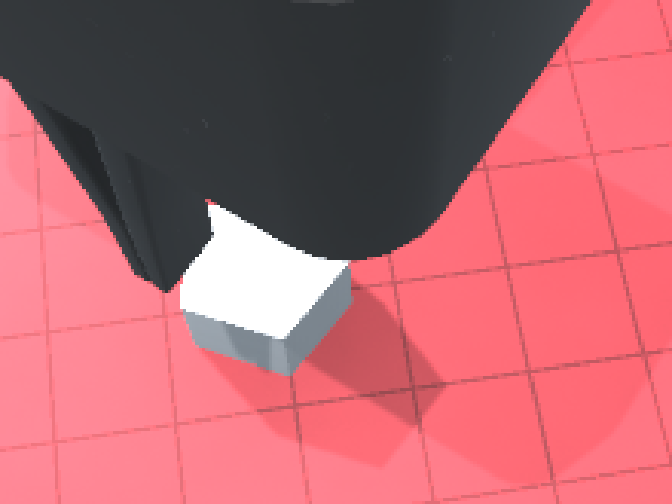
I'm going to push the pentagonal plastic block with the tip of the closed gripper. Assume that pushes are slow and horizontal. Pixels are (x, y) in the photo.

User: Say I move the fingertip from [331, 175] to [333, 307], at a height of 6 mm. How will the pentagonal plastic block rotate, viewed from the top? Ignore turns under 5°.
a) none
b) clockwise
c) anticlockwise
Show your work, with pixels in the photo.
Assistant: In the photo, it goes mostly down.
The center of mass is at [263, 281]. Projected to the push's height, it's at [266, 293].
The push's line passes right of the center of mass.
Pushing down, right of the center of mass, turns it clockwise.
Answer: b
